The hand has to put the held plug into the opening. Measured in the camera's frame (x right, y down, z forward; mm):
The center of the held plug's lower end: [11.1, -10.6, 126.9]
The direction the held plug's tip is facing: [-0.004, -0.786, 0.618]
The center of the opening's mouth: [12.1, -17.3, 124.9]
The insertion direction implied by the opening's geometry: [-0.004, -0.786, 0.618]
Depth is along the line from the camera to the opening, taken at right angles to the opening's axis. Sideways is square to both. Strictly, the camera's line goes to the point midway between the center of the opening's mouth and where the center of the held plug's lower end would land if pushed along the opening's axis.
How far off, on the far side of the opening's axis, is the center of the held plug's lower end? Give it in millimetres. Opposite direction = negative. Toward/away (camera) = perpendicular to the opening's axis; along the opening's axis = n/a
5.6

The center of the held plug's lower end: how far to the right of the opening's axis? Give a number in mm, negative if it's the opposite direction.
-1.7

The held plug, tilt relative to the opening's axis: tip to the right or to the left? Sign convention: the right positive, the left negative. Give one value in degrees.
0.0
